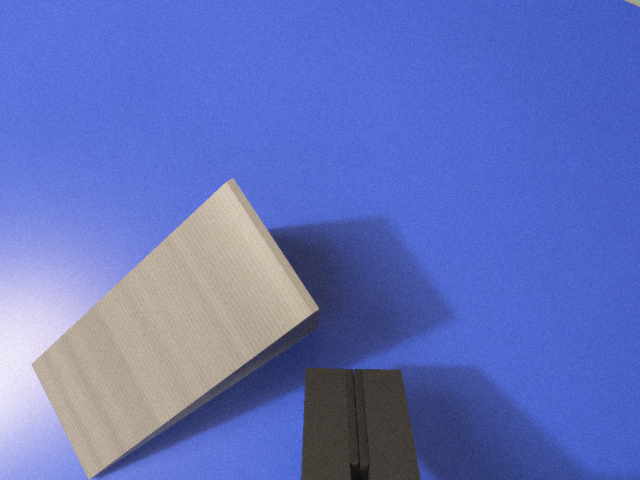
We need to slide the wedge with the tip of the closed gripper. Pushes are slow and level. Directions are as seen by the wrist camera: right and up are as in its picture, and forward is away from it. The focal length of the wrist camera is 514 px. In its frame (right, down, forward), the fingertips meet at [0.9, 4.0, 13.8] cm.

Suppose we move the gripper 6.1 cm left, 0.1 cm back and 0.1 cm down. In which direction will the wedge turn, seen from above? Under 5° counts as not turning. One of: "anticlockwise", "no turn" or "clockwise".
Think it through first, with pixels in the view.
The push goes from [351, 388] to [122, 394].
In the view, it goes mostly left.
The center of mass is at [200, 320]. Projected to the push's height, it's at [193, 316].
The push's line passes below the center of mass.
Pushing left, below the center of mass, turns it clockwise.
Answer: clockwise

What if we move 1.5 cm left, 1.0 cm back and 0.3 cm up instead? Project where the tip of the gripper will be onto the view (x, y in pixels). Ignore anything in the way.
[292, 387]
